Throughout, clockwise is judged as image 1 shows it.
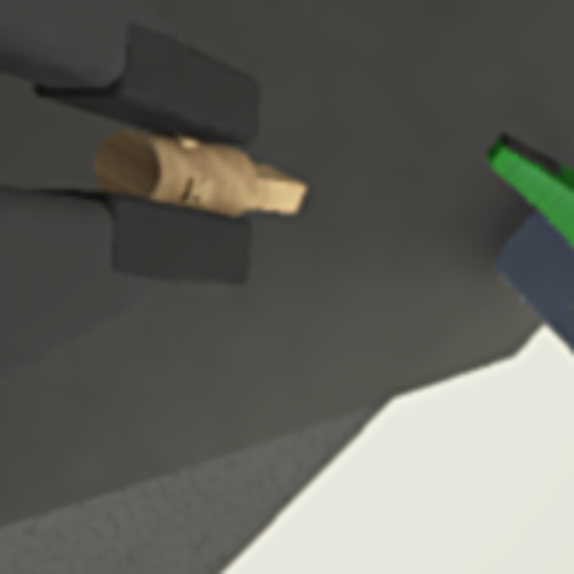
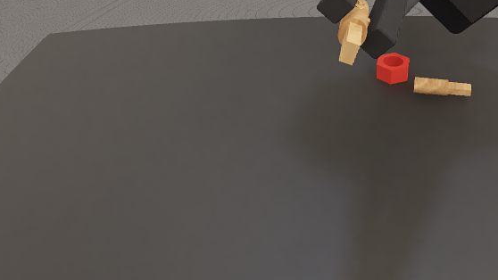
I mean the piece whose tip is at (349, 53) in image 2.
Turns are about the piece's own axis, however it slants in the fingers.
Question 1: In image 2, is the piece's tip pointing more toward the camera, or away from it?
toward
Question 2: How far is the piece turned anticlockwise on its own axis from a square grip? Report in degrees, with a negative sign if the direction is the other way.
-23
